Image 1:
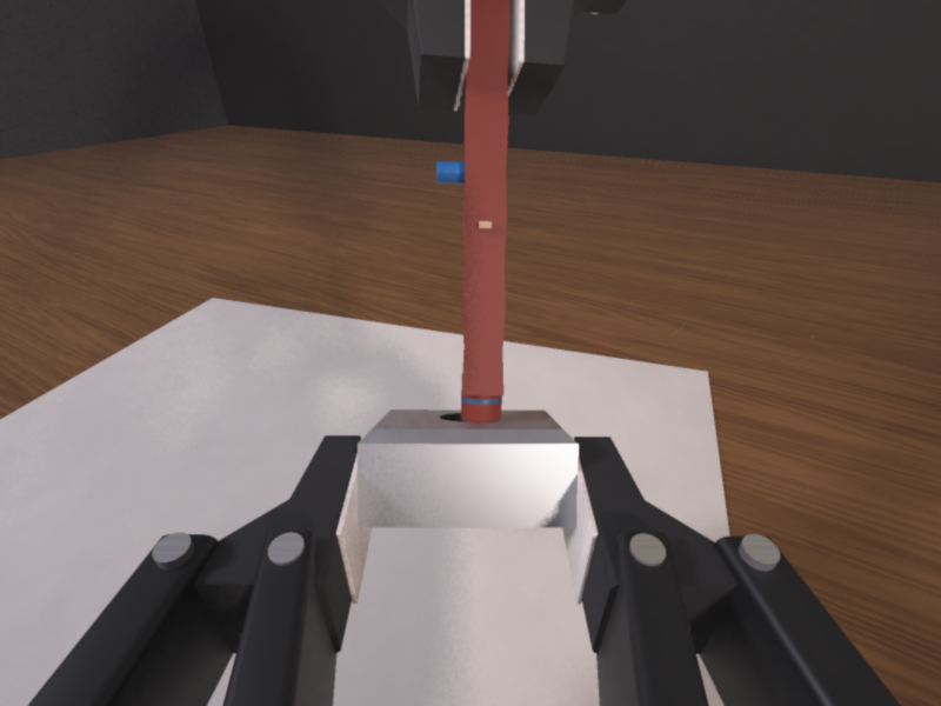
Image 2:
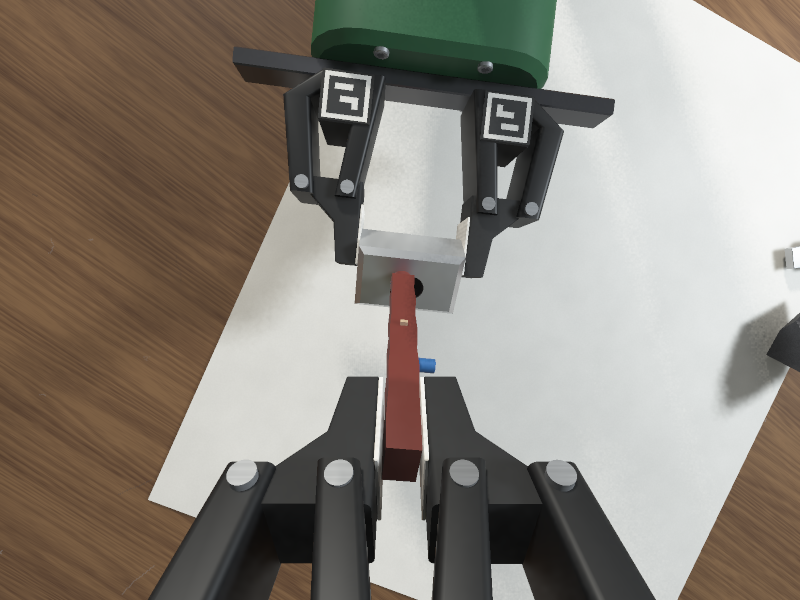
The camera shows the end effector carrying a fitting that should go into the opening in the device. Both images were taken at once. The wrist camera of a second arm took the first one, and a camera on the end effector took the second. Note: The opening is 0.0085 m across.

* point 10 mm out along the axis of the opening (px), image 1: [463, 364]
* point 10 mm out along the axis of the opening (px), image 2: [410, 304]
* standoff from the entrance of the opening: 0.03 cm
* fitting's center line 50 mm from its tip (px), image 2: [401, 379]
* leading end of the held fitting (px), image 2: [401, 280]
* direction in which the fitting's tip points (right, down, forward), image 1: [-0.01, 1.00, 0.08]
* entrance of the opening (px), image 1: [463, 417]
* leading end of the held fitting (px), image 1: [481, 418]
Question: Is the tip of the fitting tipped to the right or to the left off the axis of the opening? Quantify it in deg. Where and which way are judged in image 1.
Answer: 0°
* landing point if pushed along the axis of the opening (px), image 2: [401, 279]
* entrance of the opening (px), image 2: [410, 288]
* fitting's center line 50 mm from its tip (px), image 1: [485, 138]
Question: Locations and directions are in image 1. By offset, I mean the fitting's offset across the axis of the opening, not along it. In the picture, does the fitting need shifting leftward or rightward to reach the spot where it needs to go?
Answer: It needs shifting leftward.
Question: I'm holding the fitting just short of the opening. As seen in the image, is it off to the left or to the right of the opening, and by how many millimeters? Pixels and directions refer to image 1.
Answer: To the right, 3.4 mm
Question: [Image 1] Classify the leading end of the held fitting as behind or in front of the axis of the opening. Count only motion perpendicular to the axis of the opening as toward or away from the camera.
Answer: in front
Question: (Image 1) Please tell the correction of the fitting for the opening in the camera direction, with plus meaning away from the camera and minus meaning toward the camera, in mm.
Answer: +3.0 mm
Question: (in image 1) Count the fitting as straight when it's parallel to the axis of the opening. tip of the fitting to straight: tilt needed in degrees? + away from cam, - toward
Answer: -2°
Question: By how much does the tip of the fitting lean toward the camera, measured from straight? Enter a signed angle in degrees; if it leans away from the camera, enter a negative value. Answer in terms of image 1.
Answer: -2°
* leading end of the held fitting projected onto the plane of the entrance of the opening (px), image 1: [481, 420]
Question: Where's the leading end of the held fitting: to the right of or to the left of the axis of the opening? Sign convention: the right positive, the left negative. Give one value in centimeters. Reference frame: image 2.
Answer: -0.29
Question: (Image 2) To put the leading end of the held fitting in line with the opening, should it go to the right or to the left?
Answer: right
